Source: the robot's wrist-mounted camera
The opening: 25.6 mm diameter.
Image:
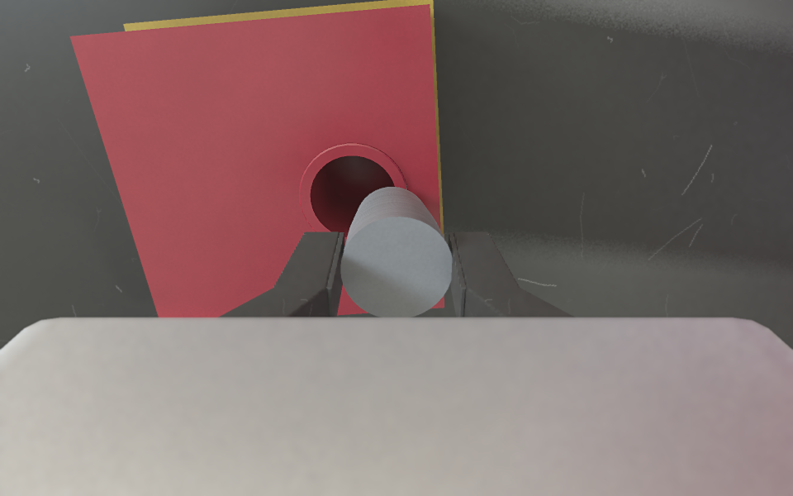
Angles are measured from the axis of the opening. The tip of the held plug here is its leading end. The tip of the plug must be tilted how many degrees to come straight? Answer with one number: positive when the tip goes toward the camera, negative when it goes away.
+1.7°
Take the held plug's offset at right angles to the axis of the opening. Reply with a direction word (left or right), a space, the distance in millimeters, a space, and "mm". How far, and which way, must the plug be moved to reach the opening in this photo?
left 12.1 mm
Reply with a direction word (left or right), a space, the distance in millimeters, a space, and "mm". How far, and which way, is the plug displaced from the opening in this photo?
right 12.1 mm
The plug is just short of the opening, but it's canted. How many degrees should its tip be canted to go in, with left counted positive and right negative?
-2.2°
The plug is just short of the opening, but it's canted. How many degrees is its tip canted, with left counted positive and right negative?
+2.2°
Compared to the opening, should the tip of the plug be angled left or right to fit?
Right.
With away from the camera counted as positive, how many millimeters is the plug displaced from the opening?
4.9 mm
